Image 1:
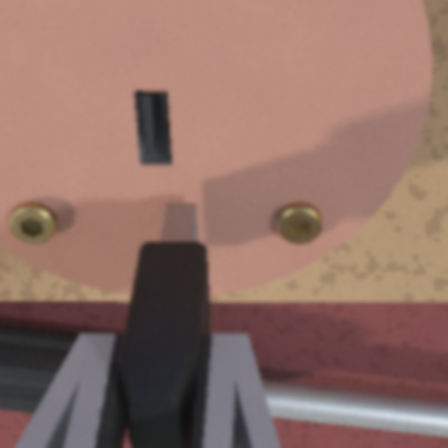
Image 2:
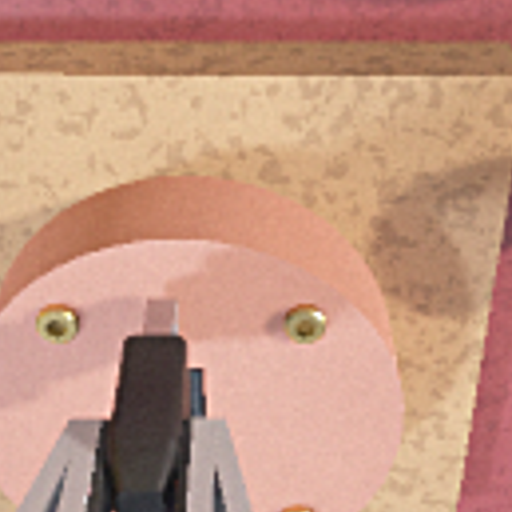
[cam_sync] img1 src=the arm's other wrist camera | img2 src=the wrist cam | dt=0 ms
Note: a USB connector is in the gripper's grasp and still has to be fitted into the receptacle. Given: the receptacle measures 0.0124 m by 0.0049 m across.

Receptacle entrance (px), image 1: (153, 128)
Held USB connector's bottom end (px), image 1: (183, 235)
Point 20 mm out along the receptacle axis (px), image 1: (138, 208)
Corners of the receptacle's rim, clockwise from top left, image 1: (133, 90), (168, 90), (173, 165), (139, 165)
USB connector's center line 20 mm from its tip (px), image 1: (171, 323)
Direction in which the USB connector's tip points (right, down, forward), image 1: [0.01, -0.57, 0.82]
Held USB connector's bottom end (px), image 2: (163, 328)
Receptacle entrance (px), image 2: (191, 396)
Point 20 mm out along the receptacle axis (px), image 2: (184, 481)
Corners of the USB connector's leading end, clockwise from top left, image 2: (147, 297), (176, 296), (179, 358), (151, 358)
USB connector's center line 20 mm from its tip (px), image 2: (154, 412)
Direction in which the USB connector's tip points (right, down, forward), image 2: [-0.01, -0.57, 0.82]
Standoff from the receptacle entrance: 3 mm
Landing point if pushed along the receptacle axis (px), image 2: (165, 317)
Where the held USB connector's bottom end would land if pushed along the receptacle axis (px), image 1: (184, 223)

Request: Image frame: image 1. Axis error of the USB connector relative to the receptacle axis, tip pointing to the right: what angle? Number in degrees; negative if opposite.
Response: 0.4

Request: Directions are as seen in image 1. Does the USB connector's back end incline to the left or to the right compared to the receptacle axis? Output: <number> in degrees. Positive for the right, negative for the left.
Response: -0.4

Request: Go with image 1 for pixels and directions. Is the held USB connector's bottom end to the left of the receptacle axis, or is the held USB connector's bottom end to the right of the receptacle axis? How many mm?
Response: 7 mm right

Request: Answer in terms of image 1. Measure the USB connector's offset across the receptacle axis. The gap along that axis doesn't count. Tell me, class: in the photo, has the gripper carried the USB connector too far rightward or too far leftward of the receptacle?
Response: It has carried it too far rightward.

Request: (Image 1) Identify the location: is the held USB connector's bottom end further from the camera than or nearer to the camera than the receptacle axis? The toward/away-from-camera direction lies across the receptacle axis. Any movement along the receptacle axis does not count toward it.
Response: Further

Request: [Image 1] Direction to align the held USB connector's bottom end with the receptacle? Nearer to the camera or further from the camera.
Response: Nearer

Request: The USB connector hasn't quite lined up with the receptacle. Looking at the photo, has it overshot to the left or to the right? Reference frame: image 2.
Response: It has overshot to the left.

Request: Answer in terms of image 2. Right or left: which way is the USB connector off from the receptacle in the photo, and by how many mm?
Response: Left, 6 mm
